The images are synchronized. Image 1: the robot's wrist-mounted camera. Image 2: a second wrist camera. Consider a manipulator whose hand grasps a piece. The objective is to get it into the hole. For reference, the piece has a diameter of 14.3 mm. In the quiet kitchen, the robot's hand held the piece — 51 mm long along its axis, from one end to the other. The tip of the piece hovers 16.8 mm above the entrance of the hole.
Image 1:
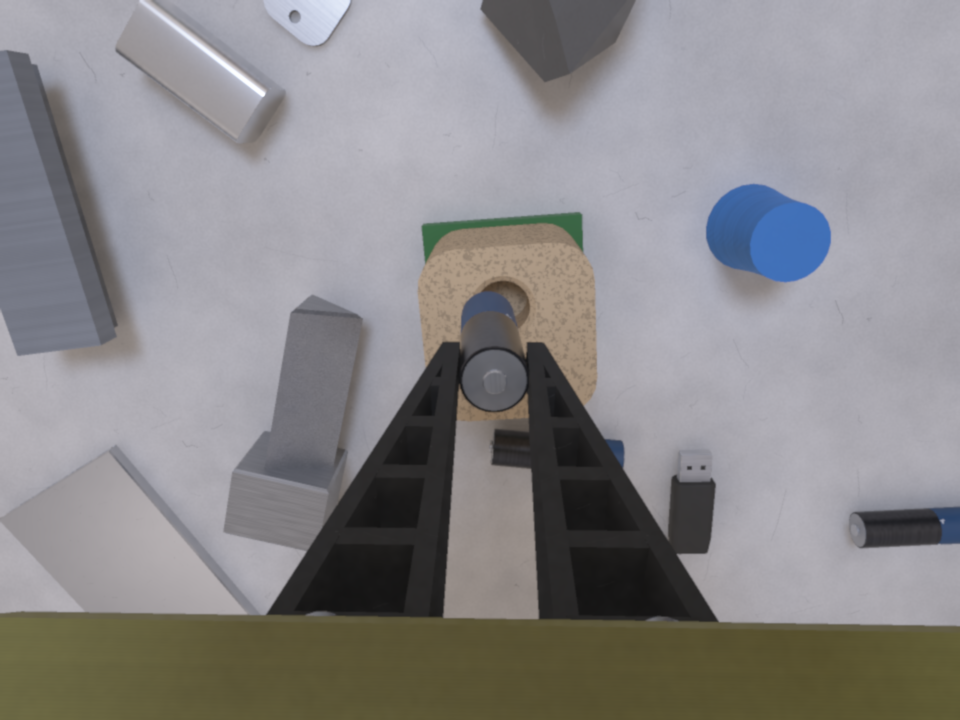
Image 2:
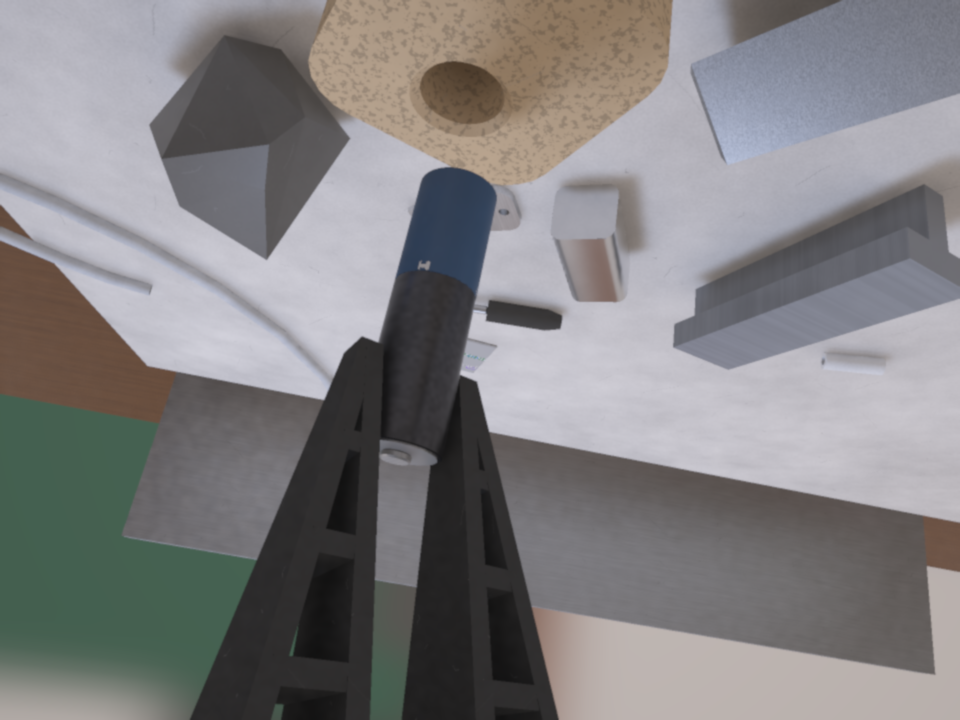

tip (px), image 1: (487, 316)
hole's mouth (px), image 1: (502, 308)
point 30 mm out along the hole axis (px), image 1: (504, 337)
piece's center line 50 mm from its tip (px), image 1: (494, 380)
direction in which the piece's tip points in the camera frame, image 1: [-0.02, -0.32, 0.95]
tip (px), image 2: (459, 191)
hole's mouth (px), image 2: (460, 101)
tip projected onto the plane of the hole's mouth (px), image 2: (473, 118)
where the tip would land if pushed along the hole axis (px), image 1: (488, 302)
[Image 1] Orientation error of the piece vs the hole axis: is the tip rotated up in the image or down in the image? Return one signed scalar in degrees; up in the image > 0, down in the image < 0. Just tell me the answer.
0
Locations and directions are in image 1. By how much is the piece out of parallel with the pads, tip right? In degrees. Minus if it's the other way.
-2
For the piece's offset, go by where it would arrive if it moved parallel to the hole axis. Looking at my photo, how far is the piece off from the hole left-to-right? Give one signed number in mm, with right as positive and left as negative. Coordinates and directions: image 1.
-4 mm
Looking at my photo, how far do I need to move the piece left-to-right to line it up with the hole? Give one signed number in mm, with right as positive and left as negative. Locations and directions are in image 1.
+4 mm
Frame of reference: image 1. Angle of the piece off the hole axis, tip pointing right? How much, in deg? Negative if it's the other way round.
-2
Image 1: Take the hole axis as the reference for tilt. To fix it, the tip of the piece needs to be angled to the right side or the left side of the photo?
It needs to be angled to the right side.
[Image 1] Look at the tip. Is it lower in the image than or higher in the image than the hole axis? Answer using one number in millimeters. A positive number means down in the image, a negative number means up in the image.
-2
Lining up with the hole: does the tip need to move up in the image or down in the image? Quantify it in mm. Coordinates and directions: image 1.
down, 2 mm
